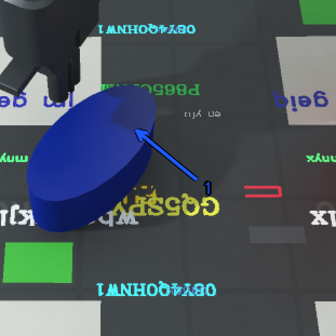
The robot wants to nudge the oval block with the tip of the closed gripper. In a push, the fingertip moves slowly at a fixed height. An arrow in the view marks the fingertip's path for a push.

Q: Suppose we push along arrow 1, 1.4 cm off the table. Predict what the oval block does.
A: It slides, and turns counterclockwise by about 20° (seen from above).
